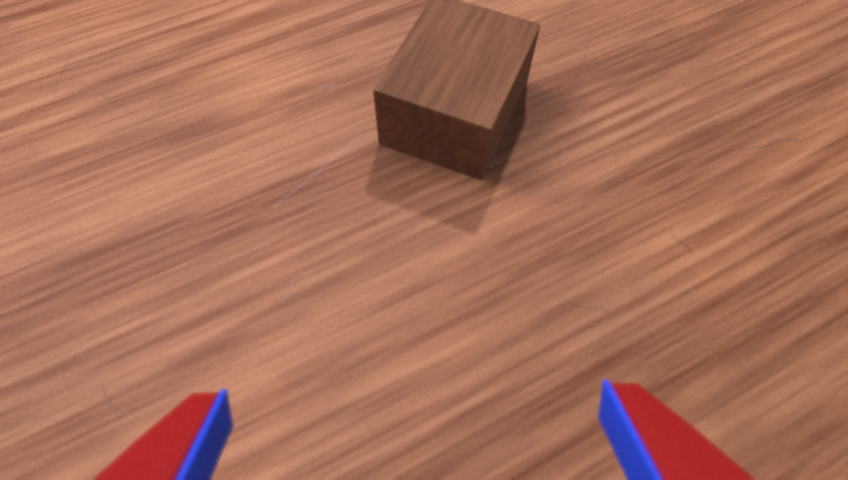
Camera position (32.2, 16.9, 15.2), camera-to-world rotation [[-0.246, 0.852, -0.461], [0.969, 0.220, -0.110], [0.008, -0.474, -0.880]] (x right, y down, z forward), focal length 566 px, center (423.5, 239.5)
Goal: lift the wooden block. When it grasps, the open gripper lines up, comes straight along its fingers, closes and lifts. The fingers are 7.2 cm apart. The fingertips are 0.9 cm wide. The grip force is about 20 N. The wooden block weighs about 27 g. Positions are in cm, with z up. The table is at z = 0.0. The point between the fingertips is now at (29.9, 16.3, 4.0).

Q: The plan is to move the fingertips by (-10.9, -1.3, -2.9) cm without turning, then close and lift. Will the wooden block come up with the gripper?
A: Yes.

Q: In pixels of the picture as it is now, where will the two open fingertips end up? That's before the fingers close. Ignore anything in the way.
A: (352, 88) and (569, 85)
